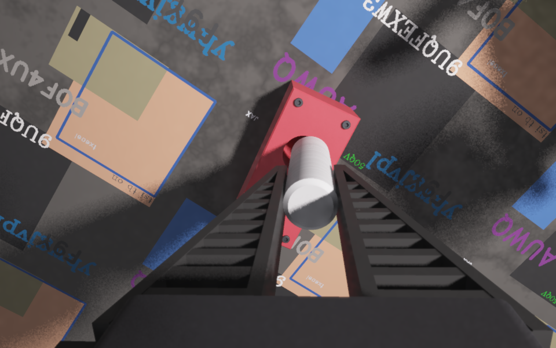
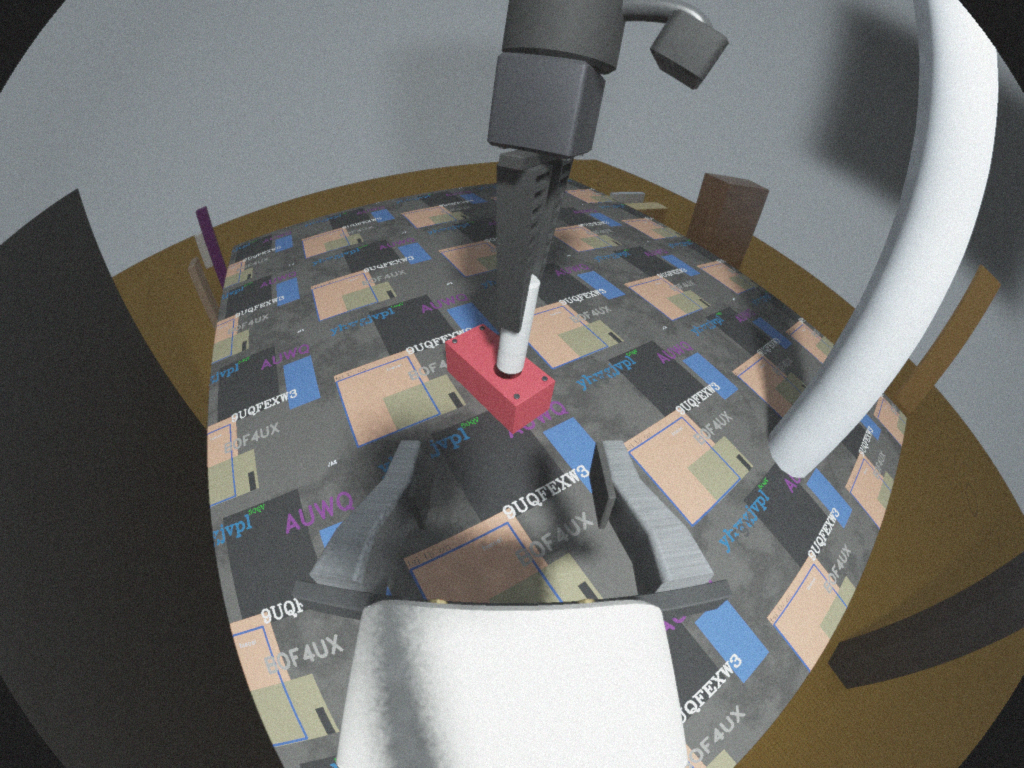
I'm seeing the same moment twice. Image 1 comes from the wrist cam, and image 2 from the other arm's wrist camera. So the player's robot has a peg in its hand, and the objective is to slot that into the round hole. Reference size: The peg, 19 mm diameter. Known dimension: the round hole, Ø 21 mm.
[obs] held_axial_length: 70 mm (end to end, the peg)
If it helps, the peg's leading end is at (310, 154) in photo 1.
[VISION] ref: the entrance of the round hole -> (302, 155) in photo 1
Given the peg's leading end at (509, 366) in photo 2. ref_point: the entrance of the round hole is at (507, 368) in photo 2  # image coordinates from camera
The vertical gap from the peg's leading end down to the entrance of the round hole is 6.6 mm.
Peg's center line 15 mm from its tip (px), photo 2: (512, 349)
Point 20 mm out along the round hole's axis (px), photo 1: (304, 167)
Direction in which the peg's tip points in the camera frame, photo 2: [-0.13, 0.71, 0.69]
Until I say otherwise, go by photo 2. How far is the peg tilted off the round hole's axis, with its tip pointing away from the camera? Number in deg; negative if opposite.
-3
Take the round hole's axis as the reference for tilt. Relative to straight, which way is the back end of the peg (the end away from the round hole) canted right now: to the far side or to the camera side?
Far side
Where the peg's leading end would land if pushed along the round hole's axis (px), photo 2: (509, 373)
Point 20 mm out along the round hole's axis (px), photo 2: (509, 348)
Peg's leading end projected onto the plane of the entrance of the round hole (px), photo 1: (309, 150)
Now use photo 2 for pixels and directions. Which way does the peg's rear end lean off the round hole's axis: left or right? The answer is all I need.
Right
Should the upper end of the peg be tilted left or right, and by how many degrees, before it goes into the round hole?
Left, 3 degrees
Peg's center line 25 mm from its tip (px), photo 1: (310, 168)
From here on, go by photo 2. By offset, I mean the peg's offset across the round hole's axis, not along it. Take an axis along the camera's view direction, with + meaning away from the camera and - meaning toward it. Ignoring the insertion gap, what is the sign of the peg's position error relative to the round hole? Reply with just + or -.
-
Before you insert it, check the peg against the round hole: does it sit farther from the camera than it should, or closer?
Closer
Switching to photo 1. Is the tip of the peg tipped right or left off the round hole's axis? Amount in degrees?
3° right
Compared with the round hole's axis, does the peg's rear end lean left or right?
Left
